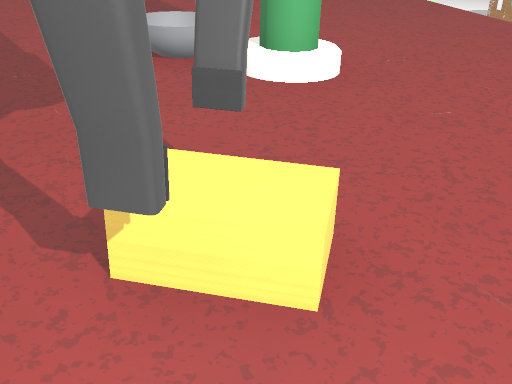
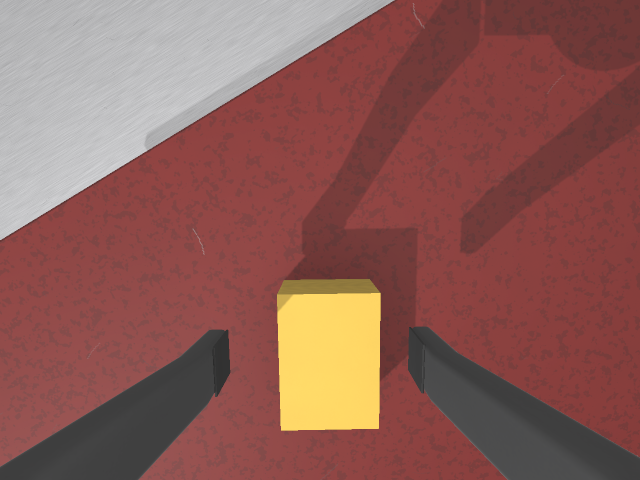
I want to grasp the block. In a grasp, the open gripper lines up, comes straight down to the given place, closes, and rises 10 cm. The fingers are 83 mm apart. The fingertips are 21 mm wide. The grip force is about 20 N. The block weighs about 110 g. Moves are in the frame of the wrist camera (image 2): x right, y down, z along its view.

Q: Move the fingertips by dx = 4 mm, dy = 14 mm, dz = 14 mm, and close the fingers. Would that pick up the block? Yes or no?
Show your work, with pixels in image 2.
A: Open fingertips: (245, 366) and (406, 363)
Their height above the table: 34 mm
Way in: clear.
Between the pads: nothing. They close 3 mm short of it.
Answer: No

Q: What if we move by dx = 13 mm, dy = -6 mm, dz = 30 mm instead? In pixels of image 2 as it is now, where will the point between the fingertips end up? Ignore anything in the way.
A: (342, 318)

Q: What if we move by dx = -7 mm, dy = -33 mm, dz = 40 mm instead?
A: (308, 269)

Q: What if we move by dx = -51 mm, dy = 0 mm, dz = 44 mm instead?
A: (237, 321)

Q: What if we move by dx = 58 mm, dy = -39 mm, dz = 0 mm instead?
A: (444, 266)

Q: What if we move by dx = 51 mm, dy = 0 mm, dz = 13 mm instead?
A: (417, 339)

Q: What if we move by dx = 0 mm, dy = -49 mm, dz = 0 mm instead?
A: (319, 243)
